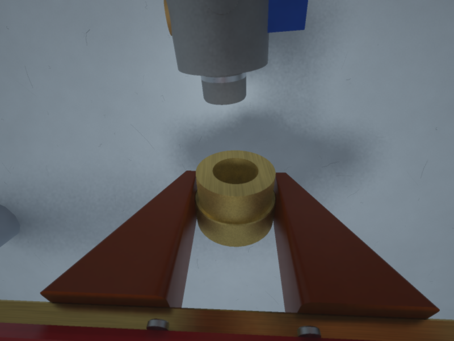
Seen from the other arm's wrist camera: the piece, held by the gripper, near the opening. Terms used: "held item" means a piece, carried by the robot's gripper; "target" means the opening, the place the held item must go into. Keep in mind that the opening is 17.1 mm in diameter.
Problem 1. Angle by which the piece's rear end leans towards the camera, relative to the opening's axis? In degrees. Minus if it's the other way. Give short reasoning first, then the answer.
If it were straight, the piece would be seen about 73° from end-on
It's seen about 72° from end-on
Its rear end leans 73 - 72 = 1° nearer to the camera, so its tip points further from the camera
Answer: 1
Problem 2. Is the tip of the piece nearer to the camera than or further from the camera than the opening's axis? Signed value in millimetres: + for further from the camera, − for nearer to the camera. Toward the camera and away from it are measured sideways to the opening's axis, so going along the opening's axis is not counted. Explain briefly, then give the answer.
Tip at x=225, y=97, opening at x=235, y=169
Gap along the axis ≈ 23.7 mm
Pushed straight in, it lands at x=225, y=155
Its miss has a component of 14.4 px further from the camera
Scale that way ≈ 1.38 px/mm
Offset = 14.4 / 1.38 = 10.4 mm
Answer: 10.4
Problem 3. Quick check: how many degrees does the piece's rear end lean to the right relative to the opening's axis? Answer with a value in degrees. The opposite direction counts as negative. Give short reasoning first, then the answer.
Tip at x=225, y=97
20 mm back along its center line: x=220, y=30
If it were straight, that would be at x=223, y=30
The difference has a component of 3.4 px to the left
At about 3.34 px/mm, that's 3.4 / 3.34 = 1.0 mm
Its rear end leans asin(1.0 / 20) = 3° that way, so its tip points to the right
Answer: -3
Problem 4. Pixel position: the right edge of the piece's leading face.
x=245, y=96
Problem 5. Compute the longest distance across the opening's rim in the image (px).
46 px
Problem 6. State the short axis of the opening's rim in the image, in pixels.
26 px
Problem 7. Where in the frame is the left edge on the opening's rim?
x=212, y=170
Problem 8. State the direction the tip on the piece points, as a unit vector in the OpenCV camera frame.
[0.06, 0.80, 0.59]
